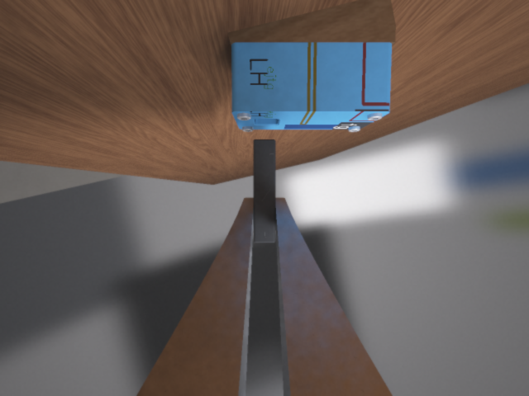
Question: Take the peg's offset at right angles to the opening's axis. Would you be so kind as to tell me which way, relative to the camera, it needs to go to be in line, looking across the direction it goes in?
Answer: Toward the camera

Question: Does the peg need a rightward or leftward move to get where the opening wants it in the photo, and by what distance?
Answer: Rightward, 1.2 mm
